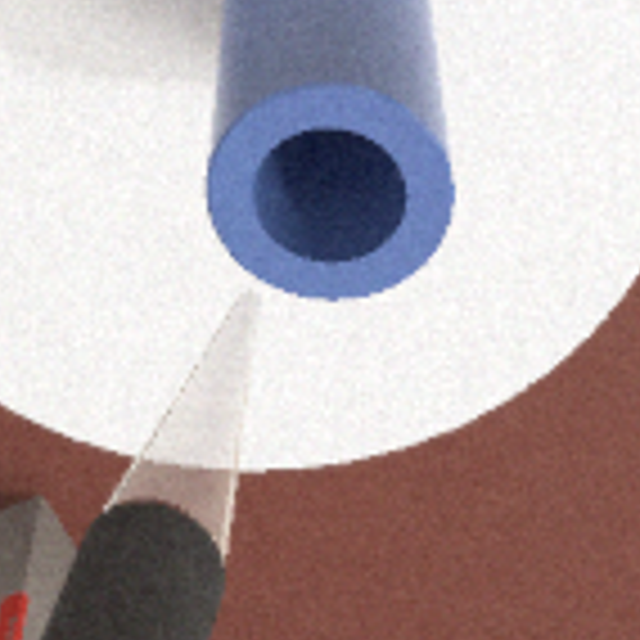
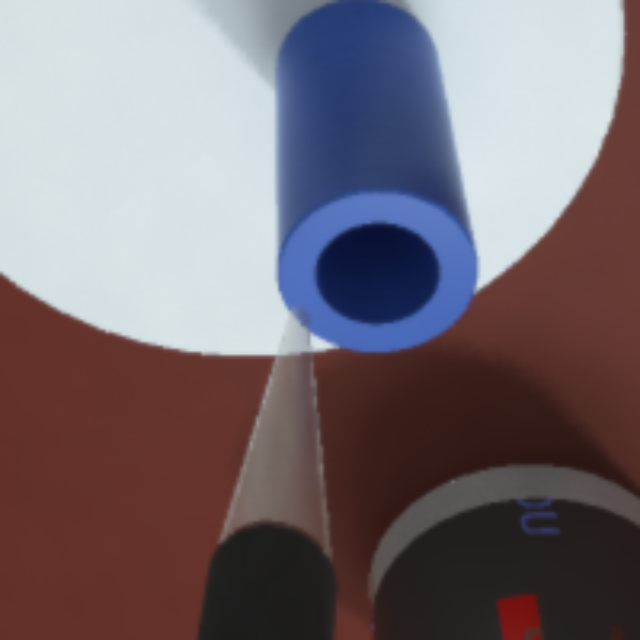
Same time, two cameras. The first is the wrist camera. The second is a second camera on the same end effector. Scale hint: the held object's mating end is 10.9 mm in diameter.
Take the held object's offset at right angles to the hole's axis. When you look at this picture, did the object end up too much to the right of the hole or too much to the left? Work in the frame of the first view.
left
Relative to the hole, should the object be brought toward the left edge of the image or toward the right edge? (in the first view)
It should be brought toward the right edge.
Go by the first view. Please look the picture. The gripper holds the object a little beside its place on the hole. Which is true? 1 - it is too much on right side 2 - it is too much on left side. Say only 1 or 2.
2
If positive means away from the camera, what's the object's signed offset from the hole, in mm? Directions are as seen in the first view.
+6.4 mm
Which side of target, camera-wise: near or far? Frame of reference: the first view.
Far.
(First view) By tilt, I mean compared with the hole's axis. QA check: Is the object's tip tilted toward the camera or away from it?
The tip is tilted 2° away from the camera.
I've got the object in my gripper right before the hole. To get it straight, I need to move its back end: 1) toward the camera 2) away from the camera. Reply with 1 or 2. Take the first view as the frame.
2
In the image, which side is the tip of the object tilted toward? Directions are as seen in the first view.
Right
